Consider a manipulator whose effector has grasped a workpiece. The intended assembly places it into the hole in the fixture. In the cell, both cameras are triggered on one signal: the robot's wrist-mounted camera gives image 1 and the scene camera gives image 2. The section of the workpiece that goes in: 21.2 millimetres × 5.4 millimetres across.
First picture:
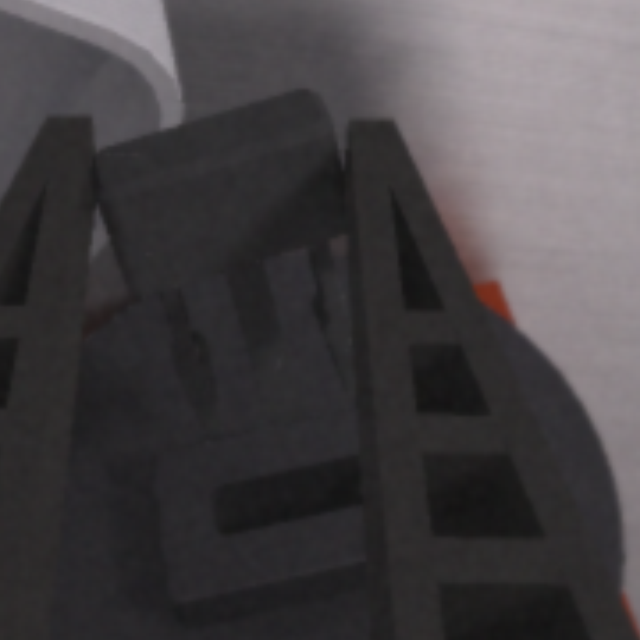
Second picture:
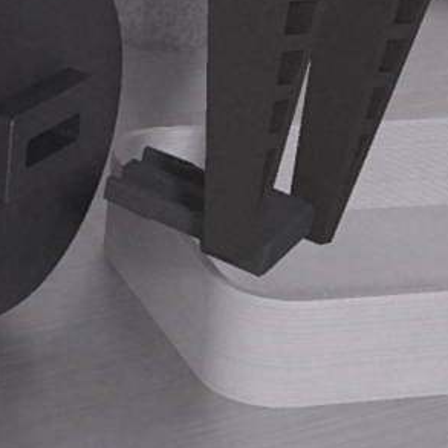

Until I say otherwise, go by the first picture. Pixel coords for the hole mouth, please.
[300, 492]
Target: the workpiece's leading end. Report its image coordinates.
[279, 396]
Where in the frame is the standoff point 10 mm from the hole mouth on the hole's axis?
[292, 450]
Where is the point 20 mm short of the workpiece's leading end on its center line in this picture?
[246, 277]
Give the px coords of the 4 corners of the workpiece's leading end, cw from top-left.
[198, 403], [350, 355], [363, 388], [207, 438]
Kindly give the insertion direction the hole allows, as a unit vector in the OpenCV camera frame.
[0.14, 0.75, 0.65]
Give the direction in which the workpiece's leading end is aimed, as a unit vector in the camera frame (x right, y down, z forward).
[0.20, 0.81, 0.54]
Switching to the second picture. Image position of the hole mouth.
[53, 140]
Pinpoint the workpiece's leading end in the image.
[125, 171]
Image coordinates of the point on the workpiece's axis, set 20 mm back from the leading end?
[206, 206]
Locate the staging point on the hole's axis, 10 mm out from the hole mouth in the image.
[92, 152]
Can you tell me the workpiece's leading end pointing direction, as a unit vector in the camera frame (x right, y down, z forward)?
[-0.88, -0.39, 0.27]
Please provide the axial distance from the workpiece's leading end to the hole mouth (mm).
18.5 mm
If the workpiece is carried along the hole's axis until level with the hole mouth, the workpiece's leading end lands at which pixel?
[52, 149]
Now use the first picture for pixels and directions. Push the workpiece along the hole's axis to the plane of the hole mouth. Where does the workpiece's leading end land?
[295, 477]
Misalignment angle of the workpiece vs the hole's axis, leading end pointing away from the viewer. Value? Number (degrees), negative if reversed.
-7
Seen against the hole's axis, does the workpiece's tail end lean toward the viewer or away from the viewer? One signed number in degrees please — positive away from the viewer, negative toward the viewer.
7
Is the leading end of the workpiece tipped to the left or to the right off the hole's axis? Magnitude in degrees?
Right, 3°
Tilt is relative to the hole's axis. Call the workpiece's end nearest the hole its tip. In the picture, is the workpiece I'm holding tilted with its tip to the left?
No
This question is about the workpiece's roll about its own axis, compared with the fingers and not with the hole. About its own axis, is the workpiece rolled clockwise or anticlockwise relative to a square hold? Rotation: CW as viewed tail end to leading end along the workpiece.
Anticlockwise
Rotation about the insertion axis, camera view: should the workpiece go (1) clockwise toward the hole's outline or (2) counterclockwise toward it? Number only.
1
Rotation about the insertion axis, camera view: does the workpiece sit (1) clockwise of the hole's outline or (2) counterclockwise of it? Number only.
2
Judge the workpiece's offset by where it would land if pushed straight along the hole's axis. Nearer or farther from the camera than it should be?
farther
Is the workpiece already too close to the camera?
No
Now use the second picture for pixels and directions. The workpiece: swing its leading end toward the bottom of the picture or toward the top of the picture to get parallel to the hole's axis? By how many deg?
Down, 5°
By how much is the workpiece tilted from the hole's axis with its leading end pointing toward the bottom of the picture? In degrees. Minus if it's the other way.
-5
